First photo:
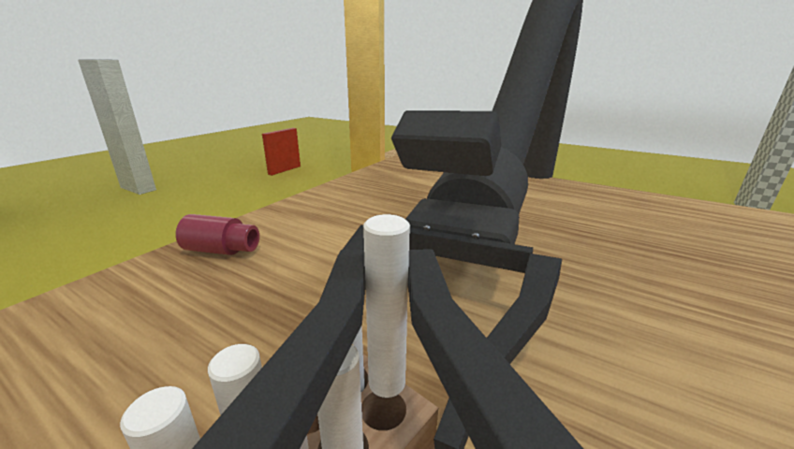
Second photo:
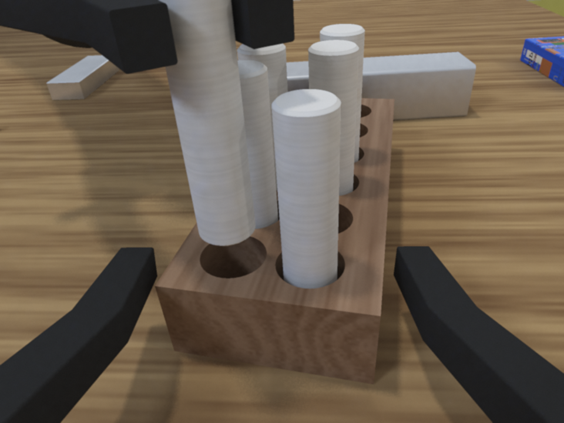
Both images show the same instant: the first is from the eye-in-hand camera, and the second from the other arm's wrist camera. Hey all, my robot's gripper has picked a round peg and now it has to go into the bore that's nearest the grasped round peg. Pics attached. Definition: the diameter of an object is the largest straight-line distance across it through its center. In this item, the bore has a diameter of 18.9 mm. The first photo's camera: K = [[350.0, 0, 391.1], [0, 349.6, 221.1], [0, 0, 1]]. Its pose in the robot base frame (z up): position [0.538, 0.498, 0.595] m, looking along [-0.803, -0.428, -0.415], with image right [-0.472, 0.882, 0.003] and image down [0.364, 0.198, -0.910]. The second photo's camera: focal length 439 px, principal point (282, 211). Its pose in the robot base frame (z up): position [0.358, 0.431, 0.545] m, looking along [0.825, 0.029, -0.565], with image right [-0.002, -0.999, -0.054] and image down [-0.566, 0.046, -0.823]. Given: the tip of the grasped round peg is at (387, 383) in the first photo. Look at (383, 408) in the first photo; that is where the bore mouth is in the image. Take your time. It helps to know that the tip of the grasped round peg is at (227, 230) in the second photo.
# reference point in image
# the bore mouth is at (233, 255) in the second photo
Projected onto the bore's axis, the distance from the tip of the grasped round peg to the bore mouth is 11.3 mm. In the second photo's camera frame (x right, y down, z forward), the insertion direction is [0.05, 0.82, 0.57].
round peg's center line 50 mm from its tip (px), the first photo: (386, 278)
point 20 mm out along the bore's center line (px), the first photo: (383, 373)
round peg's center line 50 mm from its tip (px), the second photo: (196, 26)
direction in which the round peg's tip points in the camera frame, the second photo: [0.05, 0.82, 0.57]
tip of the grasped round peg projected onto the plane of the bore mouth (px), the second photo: (232, 263)
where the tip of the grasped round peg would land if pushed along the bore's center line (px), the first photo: (387, 402)
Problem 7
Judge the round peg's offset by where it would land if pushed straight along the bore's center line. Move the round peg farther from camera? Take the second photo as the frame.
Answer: Yes
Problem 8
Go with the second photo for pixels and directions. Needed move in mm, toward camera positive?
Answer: -3.3 mm
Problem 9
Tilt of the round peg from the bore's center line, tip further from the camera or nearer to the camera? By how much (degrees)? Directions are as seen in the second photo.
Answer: 0°
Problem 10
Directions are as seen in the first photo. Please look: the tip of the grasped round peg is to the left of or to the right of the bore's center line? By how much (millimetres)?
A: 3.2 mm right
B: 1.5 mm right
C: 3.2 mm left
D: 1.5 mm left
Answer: B
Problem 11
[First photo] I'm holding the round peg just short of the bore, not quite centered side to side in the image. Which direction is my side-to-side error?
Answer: Rightward.
